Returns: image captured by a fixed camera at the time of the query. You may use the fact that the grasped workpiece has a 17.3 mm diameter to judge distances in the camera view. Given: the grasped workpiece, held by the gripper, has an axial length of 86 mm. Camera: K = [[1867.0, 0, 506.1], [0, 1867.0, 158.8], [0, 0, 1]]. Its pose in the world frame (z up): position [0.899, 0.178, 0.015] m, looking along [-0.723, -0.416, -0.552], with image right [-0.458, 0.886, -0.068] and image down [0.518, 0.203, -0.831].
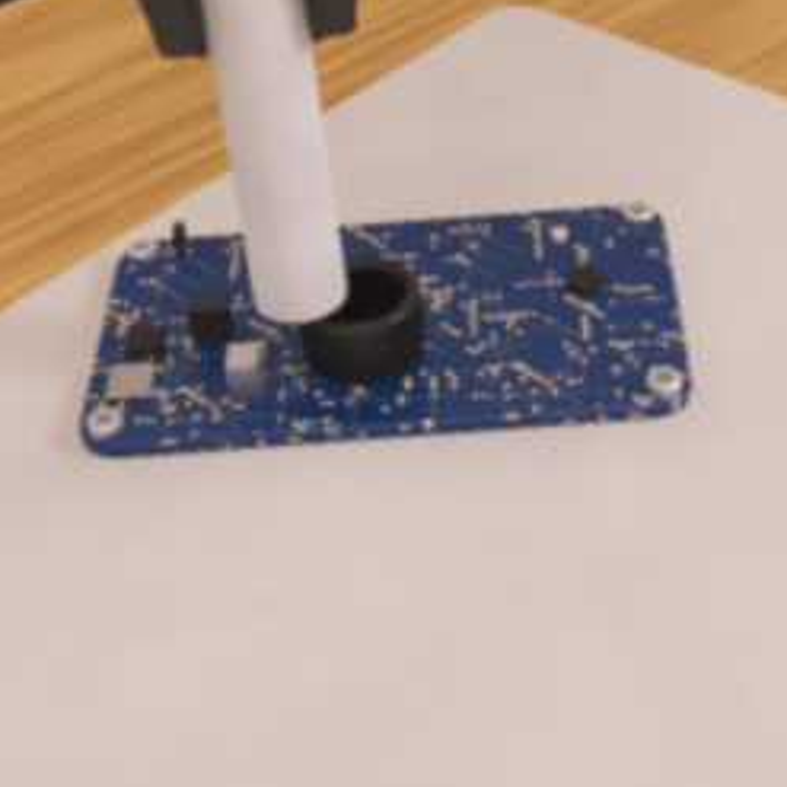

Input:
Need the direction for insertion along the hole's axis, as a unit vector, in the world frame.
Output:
[0.00, 0.00, -1.00]
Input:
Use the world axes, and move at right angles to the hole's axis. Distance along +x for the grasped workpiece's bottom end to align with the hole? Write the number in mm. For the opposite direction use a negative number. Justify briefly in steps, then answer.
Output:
Move right ≈ 10.7 mm, along [-0.60, 0.80, 0.00]
Move to the far side ≈ -0.2 mm, along [-0.80, -0.60, 0.00]
x: 10.7 × -0.6 + -0.2 × -0.8 = -6.3 mm
Answer: -6.3
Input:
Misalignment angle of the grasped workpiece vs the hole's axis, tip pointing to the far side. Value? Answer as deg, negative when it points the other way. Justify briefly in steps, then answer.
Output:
If it were straight, the grasped workpiece would be seen about 53° from end-on
It's seen about 54° from end-on
Its tail end leans 54 - 53 = 1° to the far side, so its tip points to the near side
Answer: -1
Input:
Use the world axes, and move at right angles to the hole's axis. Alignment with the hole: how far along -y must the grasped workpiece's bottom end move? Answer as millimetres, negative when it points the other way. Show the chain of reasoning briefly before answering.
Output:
Move right ≈ 10.7 mm, along [-0.60, 0.80, 0.00]
Move to the far side ≈ -0.2 mm, along [-0.80, -0.60, 0.00]
y: 10.7 × 0.8 + -0.2 × -0.6 = 8.7 mm
Answer: -8.7
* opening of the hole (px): (357, 291)
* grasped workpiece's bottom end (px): (300, 294)
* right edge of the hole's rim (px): (403, 284)
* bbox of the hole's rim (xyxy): [311, 264, 403, 320]
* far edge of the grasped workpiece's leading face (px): (297, 268)
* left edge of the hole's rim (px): (311, 299)
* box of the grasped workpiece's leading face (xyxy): [255, 267, 346, 322]
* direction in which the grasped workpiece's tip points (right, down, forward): [0.07, 0.84, 0.54]
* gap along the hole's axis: 1.5 mm
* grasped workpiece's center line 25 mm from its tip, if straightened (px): (282, 185)
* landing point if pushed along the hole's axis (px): (301, 300)
